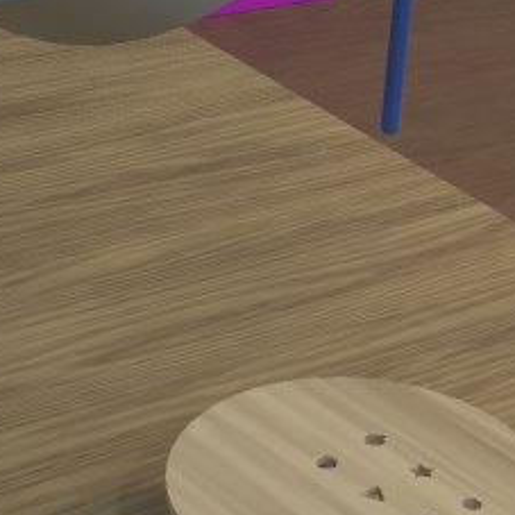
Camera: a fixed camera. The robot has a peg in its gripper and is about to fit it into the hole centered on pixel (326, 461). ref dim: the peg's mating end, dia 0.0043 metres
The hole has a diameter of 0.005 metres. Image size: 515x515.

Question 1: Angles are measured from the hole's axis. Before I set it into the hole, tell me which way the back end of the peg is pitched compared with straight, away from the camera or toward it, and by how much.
Toward the camera by 3°
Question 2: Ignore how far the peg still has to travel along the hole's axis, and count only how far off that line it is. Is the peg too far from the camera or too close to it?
Too close to the camera, by 2.7 mm.
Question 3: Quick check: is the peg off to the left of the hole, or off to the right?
It's off to the right.
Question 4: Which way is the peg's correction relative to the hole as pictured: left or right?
Left
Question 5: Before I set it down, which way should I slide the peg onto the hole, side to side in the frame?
Left
